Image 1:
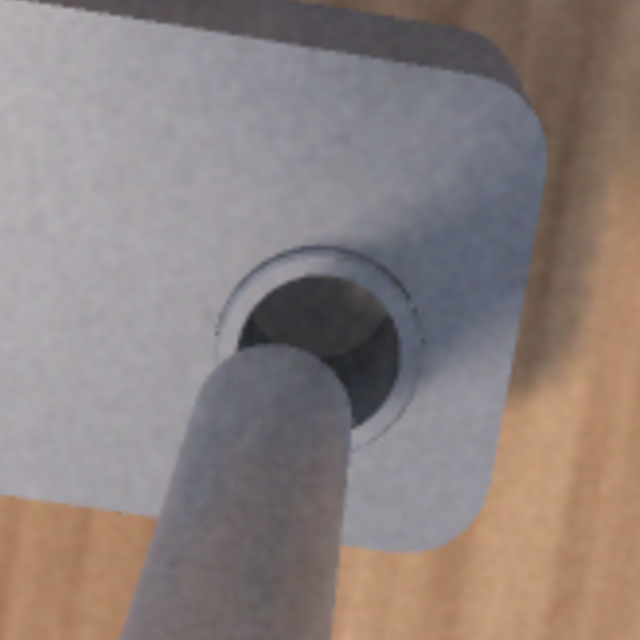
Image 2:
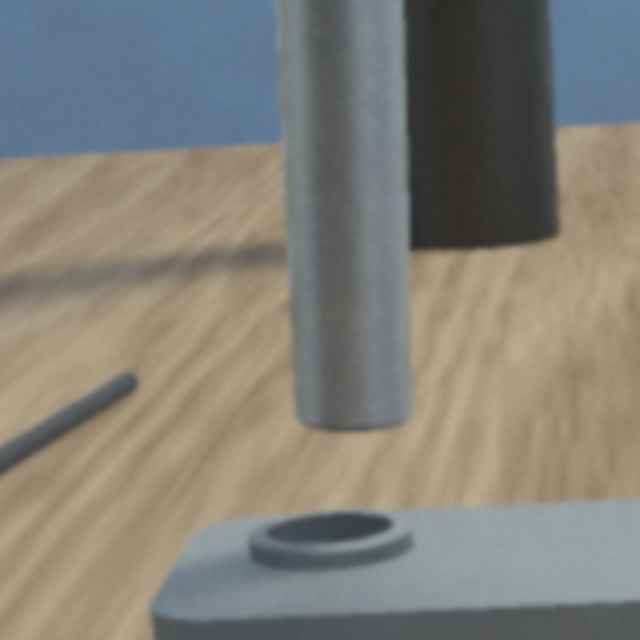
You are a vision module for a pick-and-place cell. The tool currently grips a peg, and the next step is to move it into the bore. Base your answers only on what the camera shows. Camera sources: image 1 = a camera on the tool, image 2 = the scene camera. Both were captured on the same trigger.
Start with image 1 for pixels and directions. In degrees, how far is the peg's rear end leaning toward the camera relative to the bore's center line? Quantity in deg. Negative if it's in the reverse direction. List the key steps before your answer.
Leading end at (273,420)
30 mm back along its center line: (241,572)
If it were straight, that would be at (262,572)
The difference has a component of 1.0 px away from the camera
At about 15.62 px/mm, that's 1.0 / 15.62 = 0.1 mm
Its rear end leans asin(0.1 / 30) = 0° that way
Answer: 0
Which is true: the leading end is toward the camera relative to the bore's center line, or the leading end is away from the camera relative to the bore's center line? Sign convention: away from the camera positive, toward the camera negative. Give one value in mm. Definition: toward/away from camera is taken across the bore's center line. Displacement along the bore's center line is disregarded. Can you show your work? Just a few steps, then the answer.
Image 1: leading end at (273,420), bore at (318,356)
Image 2: leading end at (354,422), bore at (330,528)
Let g be the gap along the axis, d the offset away from image 1's camera, and s the offset to the right in image 1
s ≈ -3.4 mm
In image 1 it looks 4.7 mm out along the axis: 0.28 g + 0.96 d + 0.03 s = 4.7
In image 2 it looks 10.5 mm out along the axis: 0.97 g + 0.24 d = 10.5
Solving: g = 10.3 mm, d = 2.0 mm
Answer: 2.0
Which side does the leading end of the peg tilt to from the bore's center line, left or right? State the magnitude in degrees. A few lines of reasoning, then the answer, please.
Leading end at (273,420)
30 mm back along its center line: (241,572)
If it were straight, that would be at (262,572)
The difference has a component of 20.9 px left
At about 15.88 px/mm, that's 20.9 / 15.88 = 1.3 mm
Its rear end leans asin(1.3 / 30) = 2° that way, so its leading end points right
Answer: Right, 2°
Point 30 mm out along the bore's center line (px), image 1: (317,485)
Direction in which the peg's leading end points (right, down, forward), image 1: [-0.03, -0.04, 1.00]
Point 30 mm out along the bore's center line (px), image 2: (305,230)
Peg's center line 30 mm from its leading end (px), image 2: (343,117)
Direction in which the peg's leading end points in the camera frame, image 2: [0.02, 0.94, 0.35]
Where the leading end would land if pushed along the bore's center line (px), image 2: (362,521)
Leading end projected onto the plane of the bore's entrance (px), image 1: (276,379)
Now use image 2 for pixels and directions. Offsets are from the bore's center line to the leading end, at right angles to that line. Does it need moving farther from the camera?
No.
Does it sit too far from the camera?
Yes.
